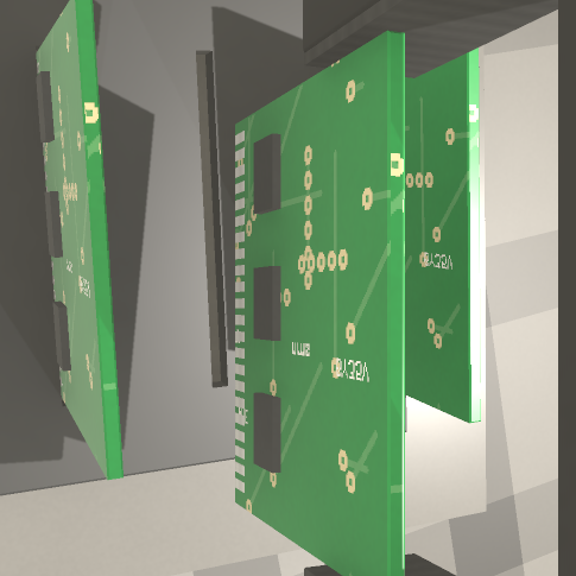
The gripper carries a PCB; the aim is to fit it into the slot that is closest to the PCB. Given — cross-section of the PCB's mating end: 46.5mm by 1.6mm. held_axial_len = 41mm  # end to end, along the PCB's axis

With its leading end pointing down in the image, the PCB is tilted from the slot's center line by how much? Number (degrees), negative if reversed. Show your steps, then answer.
Leading end at (240,313)
30 mm back along its center line: (342,316)
If it were straight, that would be at (340,354)
The difference has a component of 37.4 px up in the image
At about 10.86 px/mm, that's 37.4 / 10.86 = 3.4 mm
Its tail end leans asin(3.4 / 30) = 7° that way, so its leading end points down in the image
=> 7

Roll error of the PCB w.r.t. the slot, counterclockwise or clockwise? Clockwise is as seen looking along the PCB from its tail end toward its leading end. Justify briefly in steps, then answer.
Across its leading end, its midline runs from (240,128) to (240,498)
Matched to the slot, that would run from (225,128) to (255,496)
So it's rolled about 5° clockwise
=> Clockwise
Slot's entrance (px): (212,223)
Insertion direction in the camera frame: [-0.39, -0.12, 0.91]
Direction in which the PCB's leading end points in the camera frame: [-0.39, 0.00, 0.92]
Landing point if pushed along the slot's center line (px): (203,297)
